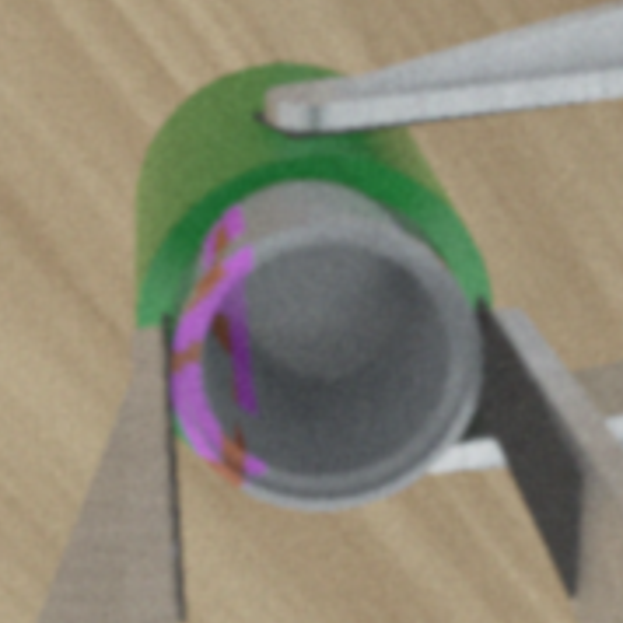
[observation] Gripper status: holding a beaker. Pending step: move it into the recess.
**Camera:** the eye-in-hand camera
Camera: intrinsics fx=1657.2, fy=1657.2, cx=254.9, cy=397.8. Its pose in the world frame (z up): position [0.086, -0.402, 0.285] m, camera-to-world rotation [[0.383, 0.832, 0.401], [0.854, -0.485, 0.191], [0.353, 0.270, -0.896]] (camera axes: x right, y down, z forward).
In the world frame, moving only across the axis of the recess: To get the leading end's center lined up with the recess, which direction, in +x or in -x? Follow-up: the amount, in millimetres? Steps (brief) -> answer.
Move right ≈ 0.0 mm, along [0.12, 0.94, 0.31]
Move away from the camera ≈ 6.0 mm, along [0.99, -0.12, -0.04]
x: 0.0 × 0.12 + 6.0 × 0.99 = 5.9 mm
Final answer: +x, 5.9 mm
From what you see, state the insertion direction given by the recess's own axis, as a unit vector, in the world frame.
[0.00, 0.31, -0.95]
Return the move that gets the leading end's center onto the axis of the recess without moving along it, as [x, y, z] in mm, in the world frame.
[5.9, -0.7, -0.2]
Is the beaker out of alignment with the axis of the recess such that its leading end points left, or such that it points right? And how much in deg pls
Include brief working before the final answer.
Leading end at (304, 288)
20 mm back along its center line: (325, 364)
If it were straight, that would be at (325, 364)
The difference has a component of 0.0 px left
At about 11.0 px/mm, that's 0.0 / 11.0 = 0.0 mm
Its rear end leans asin(0.0 / 20) = 0° that way
Final answer: 0 deg
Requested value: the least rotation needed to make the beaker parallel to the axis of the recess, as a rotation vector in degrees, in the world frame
[0, 0, 0]
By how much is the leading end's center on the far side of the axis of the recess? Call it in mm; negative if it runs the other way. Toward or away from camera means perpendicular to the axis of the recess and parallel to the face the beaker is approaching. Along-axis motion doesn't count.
-6.0
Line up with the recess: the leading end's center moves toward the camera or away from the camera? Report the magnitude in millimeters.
Away, 6.0 mm
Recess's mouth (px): (316, 329)
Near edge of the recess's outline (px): (278, 195)
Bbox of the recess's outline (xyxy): [170, 189, 459, 460]
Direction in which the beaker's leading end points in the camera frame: [-0.07, -0.41, 0.91]
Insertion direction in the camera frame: [-0.07, -0.41, 0.91]
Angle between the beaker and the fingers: 0 deg
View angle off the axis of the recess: 23 deg
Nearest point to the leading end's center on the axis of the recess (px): (319, 340)
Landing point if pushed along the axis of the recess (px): (301, 278)
